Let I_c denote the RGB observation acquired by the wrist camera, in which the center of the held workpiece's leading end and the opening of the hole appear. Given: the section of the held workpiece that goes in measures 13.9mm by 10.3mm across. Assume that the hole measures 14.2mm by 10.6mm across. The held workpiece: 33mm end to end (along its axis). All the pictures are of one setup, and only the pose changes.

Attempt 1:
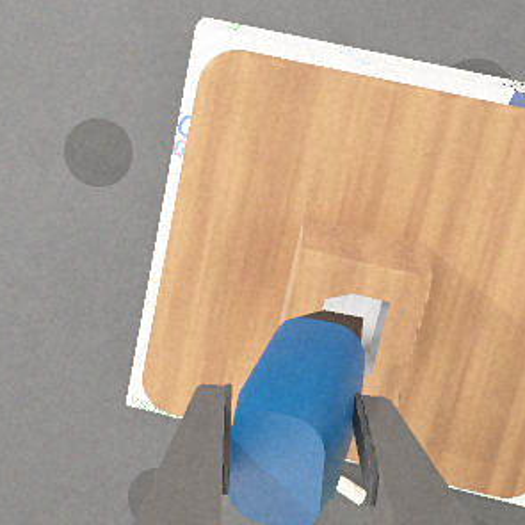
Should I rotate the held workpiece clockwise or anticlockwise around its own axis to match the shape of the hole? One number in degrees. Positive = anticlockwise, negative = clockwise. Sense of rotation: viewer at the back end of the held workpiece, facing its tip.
-8.0
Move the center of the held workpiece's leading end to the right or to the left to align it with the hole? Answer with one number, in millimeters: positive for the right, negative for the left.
4
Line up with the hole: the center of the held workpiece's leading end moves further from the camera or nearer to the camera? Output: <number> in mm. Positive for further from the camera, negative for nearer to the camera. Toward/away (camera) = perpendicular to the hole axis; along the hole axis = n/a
3
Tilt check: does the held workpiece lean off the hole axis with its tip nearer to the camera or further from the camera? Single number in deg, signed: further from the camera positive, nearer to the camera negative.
3.6
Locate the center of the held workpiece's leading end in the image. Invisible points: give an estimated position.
(327, 351)
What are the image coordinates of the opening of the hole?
(349, 332)
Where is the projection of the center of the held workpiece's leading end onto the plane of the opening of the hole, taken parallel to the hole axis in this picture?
(327, 317)

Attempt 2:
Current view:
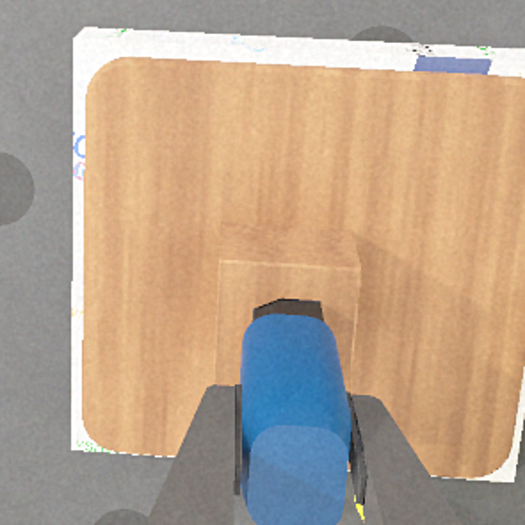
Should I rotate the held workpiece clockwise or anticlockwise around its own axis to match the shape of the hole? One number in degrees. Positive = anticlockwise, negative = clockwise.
0.0
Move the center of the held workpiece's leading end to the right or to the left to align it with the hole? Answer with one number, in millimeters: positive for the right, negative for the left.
0
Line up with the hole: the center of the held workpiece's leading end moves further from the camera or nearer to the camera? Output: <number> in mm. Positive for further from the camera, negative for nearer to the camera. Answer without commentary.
0
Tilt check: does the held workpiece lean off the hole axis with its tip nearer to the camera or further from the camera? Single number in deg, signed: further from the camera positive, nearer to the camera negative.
0.0
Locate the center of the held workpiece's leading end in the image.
(284, 339)
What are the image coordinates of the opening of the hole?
(284, 339)
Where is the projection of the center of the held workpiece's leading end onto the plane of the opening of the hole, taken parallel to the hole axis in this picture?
(284, 339)

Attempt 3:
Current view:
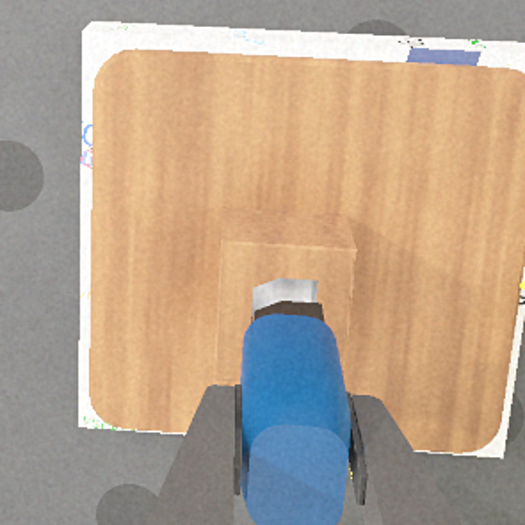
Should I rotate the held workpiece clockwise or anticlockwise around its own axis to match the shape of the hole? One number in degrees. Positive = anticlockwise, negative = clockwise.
0.0
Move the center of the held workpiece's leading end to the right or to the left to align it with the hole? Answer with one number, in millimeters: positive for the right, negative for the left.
0
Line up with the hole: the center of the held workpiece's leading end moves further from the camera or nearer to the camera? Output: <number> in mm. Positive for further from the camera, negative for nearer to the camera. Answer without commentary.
0
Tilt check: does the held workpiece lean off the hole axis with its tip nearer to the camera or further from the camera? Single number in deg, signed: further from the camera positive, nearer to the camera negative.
0.2
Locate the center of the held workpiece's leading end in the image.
(285, 340)
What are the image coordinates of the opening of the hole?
(283, 317)
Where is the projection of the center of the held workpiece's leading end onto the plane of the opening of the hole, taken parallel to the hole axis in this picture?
(283, 316)

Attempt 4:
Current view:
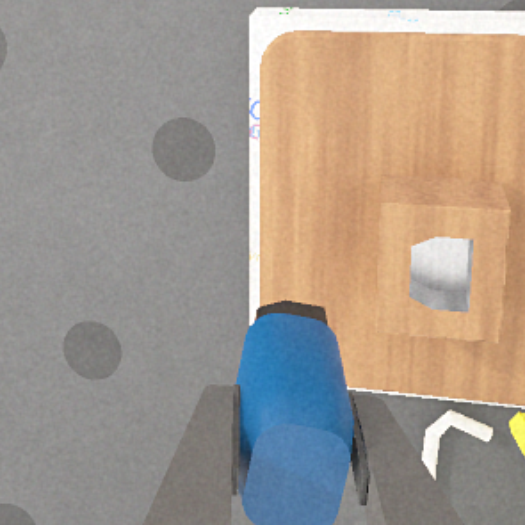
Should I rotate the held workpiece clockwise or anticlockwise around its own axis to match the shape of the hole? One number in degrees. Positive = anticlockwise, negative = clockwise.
10.5
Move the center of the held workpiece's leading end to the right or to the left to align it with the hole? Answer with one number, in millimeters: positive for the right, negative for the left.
25
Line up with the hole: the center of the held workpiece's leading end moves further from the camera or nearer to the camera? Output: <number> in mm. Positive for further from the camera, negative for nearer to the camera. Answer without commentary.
-2
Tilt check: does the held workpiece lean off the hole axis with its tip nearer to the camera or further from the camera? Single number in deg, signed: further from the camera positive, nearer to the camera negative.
0.3
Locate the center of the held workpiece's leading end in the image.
(283, 339)
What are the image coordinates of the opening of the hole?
(440, 274)
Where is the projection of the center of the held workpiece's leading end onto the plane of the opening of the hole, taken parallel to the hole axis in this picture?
(300, 268)

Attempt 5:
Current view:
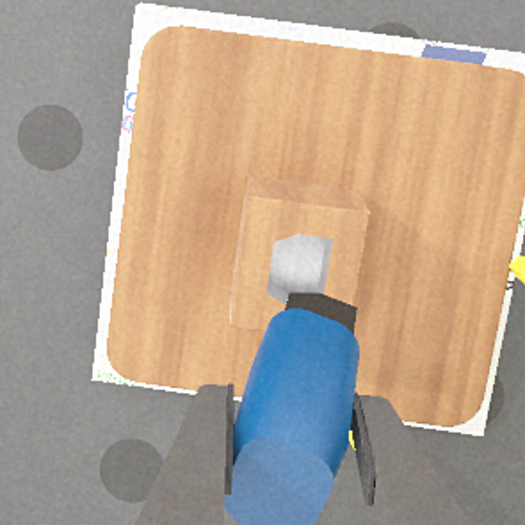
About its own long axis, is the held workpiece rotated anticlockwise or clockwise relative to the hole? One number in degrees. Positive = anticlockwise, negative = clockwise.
-10.4
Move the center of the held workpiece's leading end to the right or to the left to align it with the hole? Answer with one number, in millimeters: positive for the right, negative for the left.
0
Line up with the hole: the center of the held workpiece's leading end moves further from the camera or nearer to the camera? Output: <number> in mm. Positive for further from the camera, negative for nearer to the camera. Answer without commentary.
0
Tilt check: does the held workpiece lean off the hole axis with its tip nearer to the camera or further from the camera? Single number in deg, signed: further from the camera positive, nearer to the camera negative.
-9.4
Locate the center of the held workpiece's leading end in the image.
(311, 328)
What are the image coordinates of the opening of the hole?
(298, 271)
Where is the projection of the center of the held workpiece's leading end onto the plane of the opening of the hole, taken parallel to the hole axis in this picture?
(299, 271)

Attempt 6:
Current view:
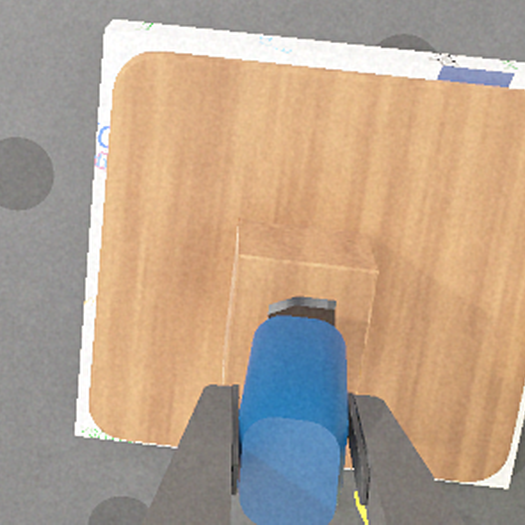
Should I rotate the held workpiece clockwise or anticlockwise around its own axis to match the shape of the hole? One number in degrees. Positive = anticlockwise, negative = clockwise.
-3.2
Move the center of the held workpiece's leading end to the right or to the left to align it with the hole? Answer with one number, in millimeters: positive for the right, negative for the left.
0
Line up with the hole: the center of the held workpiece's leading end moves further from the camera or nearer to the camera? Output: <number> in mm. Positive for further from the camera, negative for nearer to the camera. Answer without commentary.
0
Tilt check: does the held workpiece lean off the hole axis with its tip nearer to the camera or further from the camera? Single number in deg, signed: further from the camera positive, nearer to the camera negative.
3.4
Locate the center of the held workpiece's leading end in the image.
(299, 345)
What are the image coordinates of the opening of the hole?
(298, 336)
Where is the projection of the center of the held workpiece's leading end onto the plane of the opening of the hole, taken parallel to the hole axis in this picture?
(298, 336)

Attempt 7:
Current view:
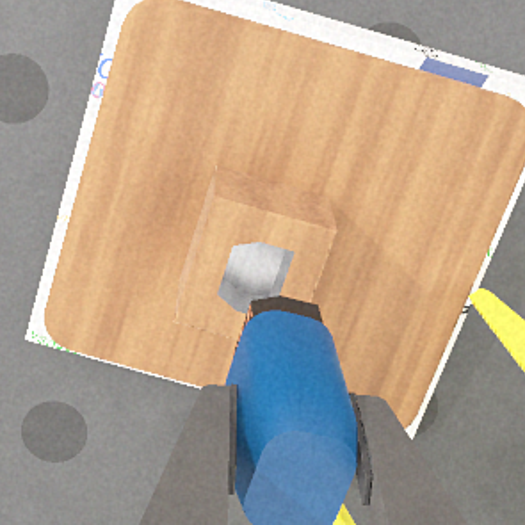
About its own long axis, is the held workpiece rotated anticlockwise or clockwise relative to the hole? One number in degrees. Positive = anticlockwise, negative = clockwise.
0.1
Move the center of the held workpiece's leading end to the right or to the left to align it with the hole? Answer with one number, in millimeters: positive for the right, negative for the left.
-3
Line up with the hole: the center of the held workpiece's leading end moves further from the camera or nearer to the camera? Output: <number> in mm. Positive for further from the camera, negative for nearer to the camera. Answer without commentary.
-1
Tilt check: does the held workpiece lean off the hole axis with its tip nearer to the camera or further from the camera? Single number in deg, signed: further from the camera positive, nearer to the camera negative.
-1.1
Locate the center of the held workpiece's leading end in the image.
(273, 333)
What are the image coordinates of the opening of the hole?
(253, 278)
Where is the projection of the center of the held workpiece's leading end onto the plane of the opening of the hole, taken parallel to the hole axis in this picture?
(269, 282)

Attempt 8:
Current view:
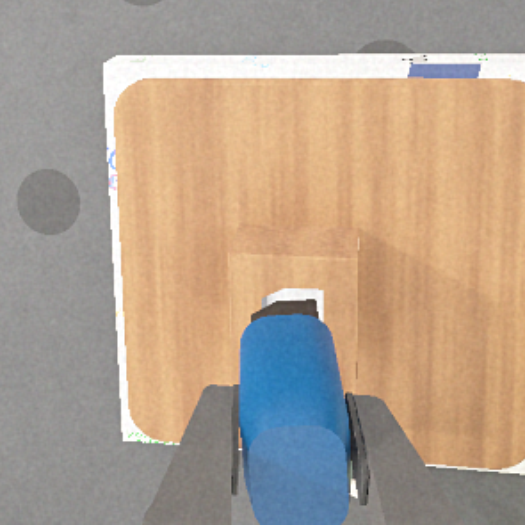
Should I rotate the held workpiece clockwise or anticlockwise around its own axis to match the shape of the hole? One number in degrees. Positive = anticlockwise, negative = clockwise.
-3.1
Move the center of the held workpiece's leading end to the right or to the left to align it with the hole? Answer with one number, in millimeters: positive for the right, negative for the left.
1
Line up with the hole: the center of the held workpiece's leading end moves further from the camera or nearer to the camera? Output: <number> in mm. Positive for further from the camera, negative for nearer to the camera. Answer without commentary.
4
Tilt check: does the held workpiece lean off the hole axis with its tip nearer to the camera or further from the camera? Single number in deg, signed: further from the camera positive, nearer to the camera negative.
-1.6
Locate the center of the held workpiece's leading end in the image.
(285, 339)
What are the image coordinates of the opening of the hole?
(292, 326)
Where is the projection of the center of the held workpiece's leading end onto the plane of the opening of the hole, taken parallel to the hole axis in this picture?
(292, 304)
